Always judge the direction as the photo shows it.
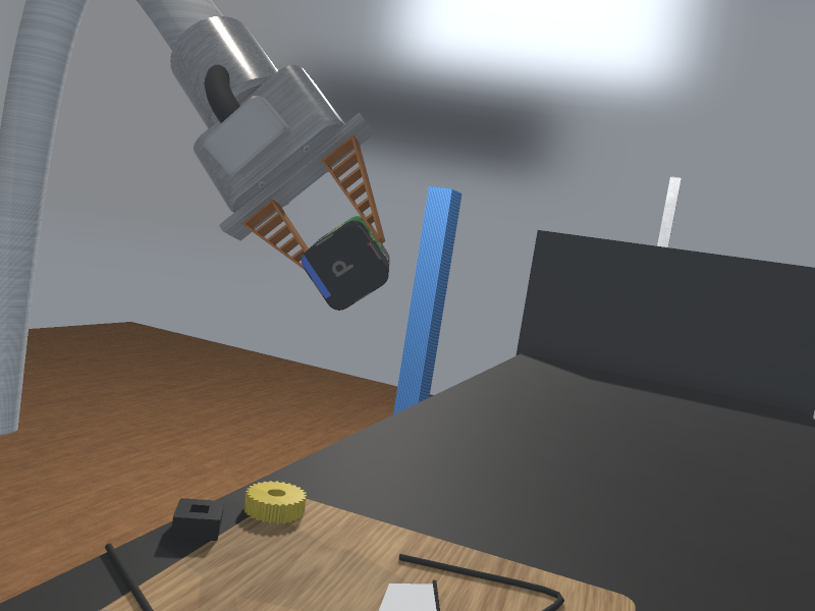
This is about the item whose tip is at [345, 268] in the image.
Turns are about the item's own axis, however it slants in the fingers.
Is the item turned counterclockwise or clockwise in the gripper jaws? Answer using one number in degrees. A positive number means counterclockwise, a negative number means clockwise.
-5
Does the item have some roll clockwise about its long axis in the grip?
Yes
